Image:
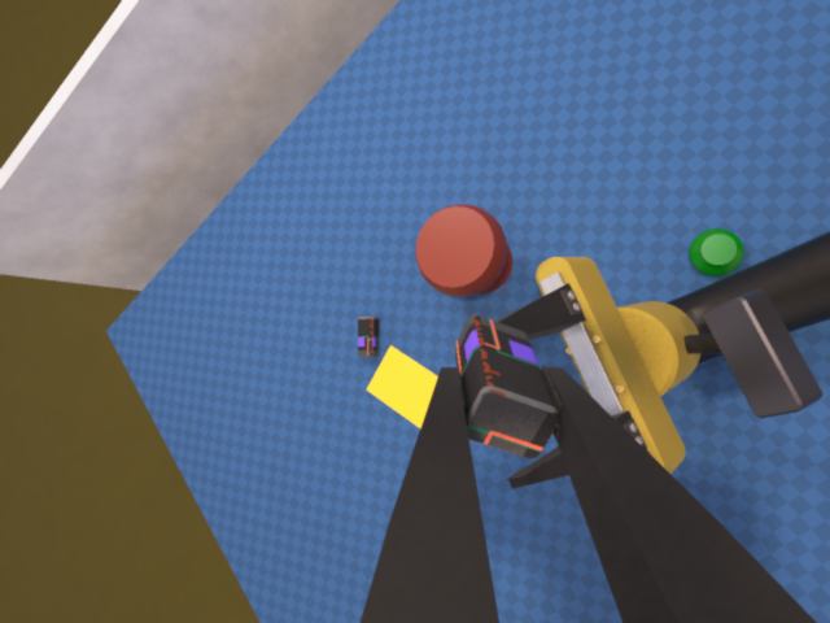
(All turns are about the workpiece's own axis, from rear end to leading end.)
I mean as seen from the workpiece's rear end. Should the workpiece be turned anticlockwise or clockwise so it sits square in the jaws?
anticlockwise
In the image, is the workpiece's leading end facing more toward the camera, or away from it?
away
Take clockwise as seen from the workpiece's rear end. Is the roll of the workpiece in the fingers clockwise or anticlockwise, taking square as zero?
clockwise
